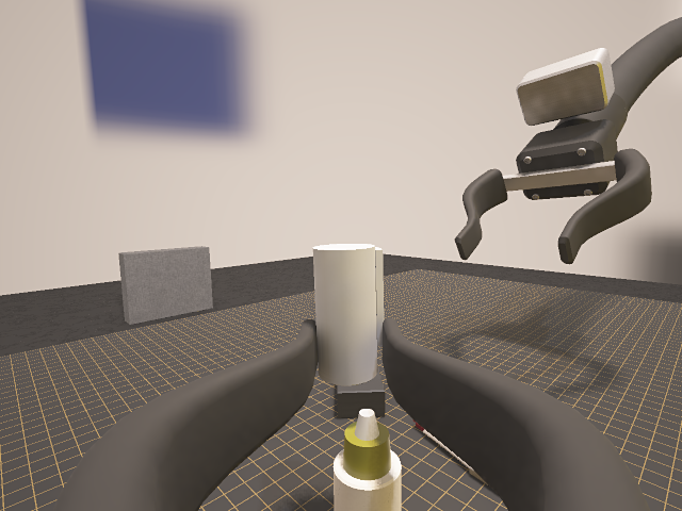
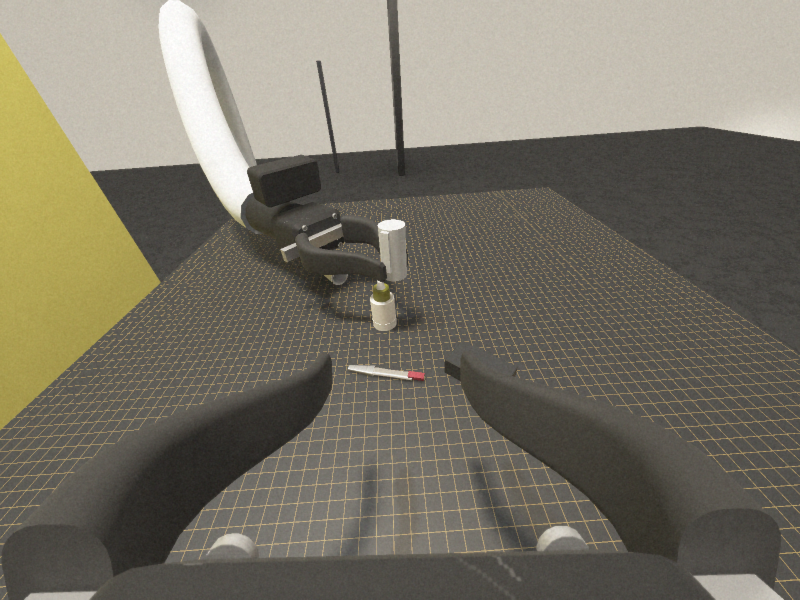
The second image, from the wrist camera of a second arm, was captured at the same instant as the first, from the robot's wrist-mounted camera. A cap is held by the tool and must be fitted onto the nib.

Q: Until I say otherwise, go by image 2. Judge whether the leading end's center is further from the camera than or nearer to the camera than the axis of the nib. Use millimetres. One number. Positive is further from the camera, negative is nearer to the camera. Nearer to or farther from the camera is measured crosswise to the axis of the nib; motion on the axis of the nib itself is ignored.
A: -4.9

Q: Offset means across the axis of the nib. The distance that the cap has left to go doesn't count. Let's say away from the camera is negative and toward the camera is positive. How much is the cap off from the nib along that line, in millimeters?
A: +4.9 mm

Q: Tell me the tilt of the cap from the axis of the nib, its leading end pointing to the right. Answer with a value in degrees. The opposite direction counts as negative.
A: -1
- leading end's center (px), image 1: (348, 372)
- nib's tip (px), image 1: (366, 412)
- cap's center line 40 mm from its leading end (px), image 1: (344, 254)
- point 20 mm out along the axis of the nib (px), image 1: (366, 350)
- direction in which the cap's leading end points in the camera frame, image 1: [0.03, 0.99, 0.12]
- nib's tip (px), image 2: (380, 281)
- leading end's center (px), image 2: (394, 275)
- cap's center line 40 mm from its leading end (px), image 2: (391, 228)
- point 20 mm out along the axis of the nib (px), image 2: (377, 260)
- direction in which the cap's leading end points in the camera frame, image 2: [0.05, 0.81, 0.59]
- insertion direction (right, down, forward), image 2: [0.06, 0.80, 0.60]
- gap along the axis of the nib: 7.5 mm
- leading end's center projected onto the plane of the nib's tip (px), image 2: (395, 282)
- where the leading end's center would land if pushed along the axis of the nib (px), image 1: (348, 393)

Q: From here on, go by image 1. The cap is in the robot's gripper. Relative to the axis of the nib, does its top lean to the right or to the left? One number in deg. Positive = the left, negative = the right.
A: 1
